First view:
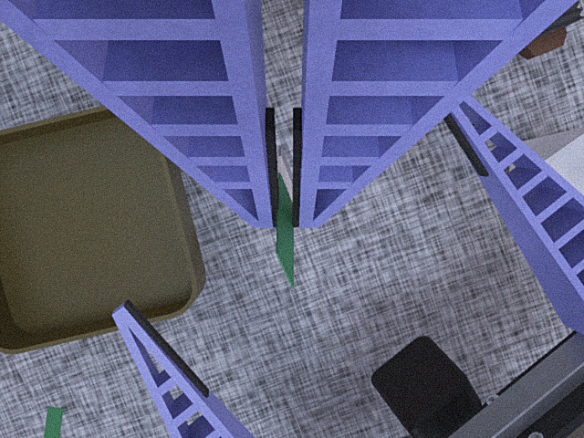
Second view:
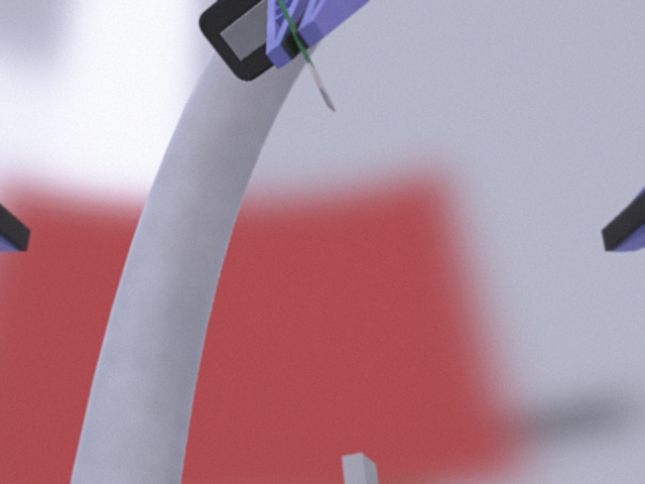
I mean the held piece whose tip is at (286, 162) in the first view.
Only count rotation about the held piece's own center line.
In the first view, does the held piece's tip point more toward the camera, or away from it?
away
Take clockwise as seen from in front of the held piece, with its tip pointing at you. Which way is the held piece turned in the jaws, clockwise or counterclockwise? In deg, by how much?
clockwise, 18°
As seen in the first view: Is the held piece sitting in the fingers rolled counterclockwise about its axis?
yes
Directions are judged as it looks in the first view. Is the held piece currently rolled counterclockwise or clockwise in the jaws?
counterclockwise
